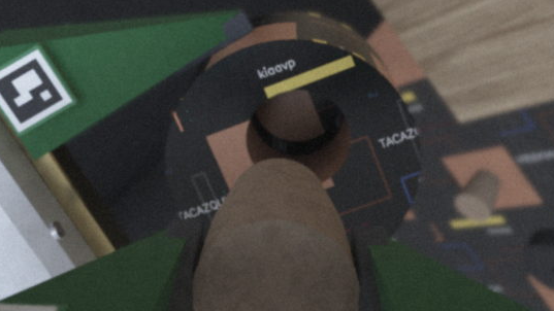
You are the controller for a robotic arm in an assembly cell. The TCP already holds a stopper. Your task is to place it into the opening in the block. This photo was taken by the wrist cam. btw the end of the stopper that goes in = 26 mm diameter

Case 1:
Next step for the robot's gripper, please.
Shift the stopper 4.4 mm to the right and 2.5 mm nearer to the camera. Then push it straight in.
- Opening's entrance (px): (298, 139)
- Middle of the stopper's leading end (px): (278, 203)
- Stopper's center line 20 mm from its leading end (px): (276, 254)
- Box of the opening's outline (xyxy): [245, 89, 350, 188]
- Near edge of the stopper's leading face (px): (278, 158)
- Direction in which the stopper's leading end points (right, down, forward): [0.03, -0.22, 0.98]
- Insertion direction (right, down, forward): [0.03, -0.22, 0.98]

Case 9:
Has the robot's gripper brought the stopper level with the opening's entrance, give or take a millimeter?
No
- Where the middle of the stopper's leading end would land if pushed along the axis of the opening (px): (280, 148)
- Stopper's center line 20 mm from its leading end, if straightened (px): (276, 254)
